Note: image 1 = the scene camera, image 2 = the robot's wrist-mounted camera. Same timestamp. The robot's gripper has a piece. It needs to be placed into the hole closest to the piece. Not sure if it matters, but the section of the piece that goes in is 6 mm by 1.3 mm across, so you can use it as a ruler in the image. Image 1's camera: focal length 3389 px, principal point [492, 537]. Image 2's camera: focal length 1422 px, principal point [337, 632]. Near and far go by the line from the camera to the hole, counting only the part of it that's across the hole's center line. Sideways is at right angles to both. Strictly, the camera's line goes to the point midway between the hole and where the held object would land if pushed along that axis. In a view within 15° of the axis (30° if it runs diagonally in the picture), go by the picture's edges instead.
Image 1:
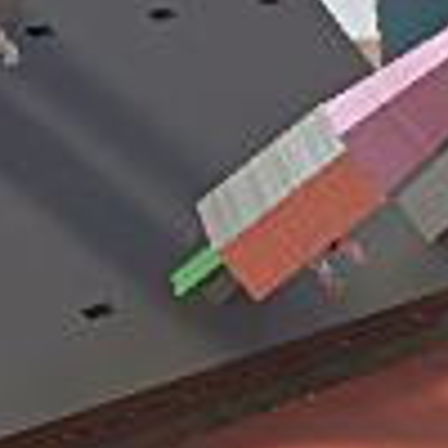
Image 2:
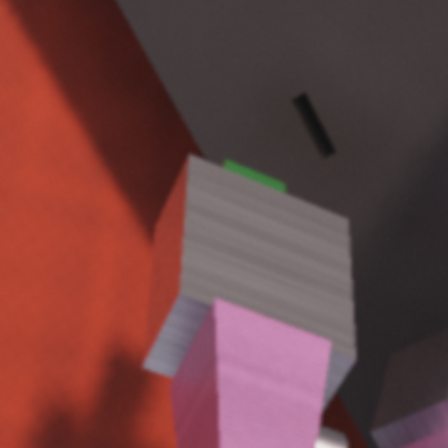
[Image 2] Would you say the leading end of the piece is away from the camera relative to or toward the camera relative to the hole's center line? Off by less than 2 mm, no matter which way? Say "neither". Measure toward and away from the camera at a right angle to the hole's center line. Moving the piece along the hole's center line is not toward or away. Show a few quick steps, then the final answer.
Image 2: tip at [252, 177], hole at [314, 126]
Image 1: tip at [178, 289], hole at [98, 311]
Let g be the gap along the axis, d the offset away from image 2's camera, and s the offset to the right in image 2
s ≈ -2.4 mm
In image 2 it looks 6.6 mm out along the axis: 0.28 g + 0.96 d + 0.03 s = 6.6
In image 1 it looks 8.4 mm out along the axis: 0.88 g + 0.13 d + 0.46 s = 8.4
Solving: g = 10.2 mm, d = 4.0 mm
So: Away

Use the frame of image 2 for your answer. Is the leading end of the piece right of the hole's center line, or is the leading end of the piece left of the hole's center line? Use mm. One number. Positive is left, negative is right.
2.4

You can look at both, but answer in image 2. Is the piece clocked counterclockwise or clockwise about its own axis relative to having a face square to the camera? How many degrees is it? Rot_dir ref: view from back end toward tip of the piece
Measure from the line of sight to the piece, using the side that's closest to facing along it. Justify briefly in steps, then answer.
Across its tip, its midline runs from [222, 164] to [282, 189]
Square to the camera, that would run from [219, 175] to [285, 178]
So it's rolled about 23° clockwise
So: Clockwise, 23°

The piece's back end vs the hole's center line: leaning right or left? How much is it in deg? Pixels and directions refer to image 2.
Right, 16°

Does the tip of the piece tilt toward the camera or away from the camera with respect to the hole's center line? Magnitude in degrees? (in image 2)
Toward, 10°

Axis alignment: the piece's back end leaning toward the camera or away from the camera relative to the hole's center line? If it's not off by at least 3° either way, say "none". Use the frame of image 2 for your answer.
Away

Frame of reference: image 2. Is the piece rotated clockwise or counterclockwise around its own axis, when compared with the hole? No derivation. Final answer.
Counterclockwise

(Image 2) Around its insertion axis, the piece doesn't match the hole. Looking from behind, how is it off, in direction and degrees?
Counter-clockwise by 34°
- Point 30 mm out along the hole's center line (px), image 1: [267, 150]
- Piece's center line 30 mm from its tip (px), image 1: [382, 128]
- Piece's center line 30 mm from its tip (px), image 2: [248, 396]
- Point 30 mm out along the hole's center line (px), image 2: [259, 222]
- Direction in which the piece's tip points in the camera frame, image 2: [-0.03, -0.77, 0.63]
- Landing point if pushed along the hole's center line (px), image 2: [271, 147]
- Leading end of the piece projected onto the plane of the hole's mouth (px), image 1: [121, 343]

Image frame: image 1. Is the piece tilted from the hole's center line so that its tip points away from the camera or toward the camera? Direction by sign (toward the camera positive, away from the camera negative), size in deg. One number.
19

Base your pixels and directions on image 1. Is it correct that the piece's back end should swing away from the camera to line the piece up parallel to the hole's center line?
No
